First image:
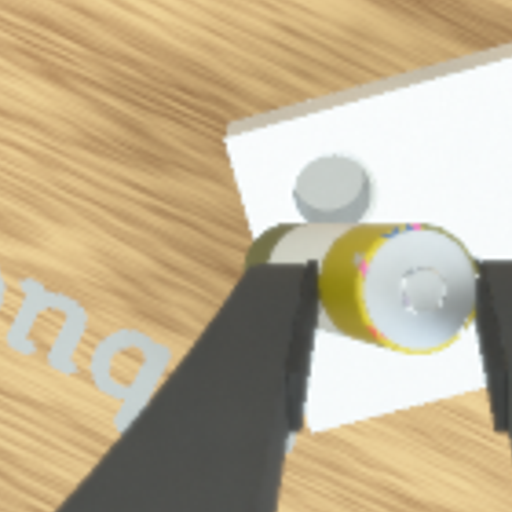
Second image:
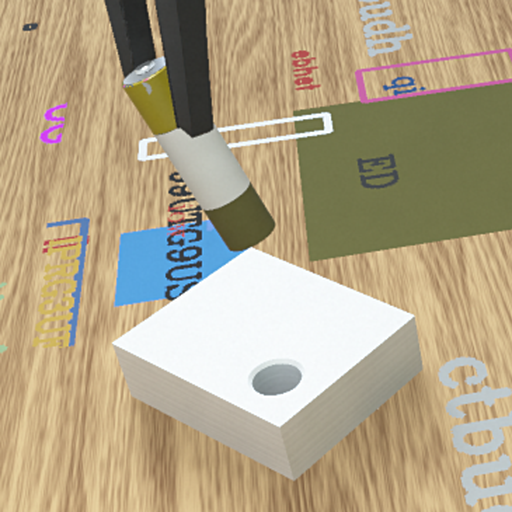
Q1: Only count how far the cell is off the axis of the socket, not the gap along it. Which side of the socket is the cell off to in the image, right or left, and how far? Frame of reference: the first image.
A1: Left, 8.8 mm
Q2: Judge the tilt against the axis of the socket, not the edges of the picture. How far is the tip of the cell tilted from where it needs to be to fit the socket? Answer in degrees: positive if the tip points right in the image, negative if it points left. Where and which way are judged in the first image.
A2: -15.5°
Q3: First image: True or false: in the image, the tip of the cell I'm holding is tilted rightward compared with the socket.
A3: False
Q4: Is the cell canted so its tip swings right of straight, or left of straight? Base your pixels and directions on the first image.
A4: Left
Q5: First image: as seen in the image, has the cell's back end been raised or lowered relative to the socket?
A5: it's been raised.
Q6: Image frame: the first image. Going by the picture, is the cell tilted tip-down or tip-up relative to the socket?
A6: tip-down
